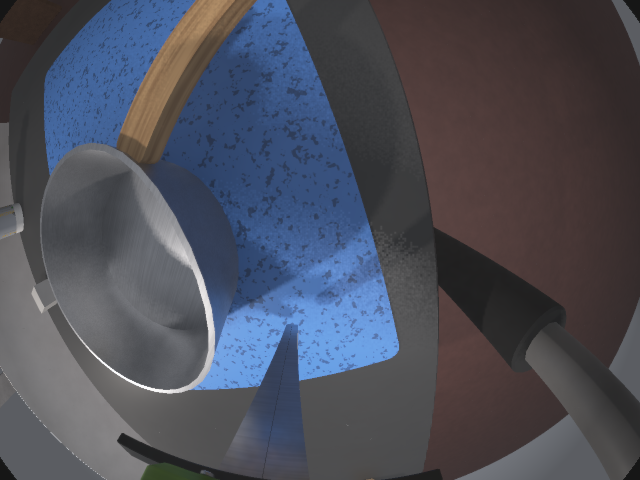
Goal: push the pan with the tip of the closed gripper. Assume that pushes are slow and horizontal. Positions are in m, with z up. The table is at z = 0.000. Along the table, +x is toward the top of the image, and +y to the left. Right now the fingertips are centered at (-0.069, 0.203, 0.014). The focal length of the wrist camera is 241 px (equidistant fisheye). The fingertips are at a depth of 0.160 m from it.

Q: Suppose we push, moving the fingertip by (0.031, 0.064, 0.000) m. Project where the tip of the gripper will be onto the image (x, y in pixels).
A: (201, 284)

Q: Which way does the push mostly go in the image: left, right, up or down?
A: left

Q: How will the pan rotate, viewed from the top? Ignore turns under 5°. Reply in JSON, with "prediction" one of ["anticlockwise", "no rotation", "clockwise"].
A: {"prediction": "no rotation"}

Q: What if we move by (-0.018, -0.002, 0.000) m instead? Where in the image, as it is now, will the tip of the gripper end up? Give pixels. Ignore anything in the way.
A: (296, 347)

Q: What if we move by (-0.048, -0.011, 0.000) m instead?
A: (309, 374)

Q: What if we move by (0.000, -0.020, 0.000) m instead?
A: (321, 328)
